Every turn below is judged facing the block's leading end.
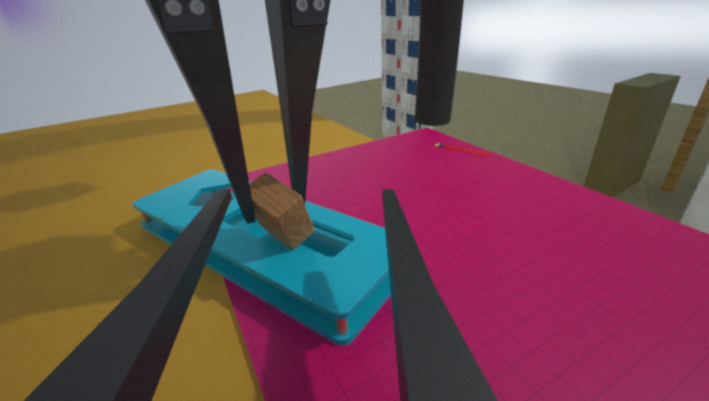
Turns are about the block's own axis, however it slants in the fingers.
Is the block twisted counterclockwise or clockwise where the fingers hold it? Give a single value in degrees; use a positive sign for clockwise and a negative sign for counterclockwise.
16
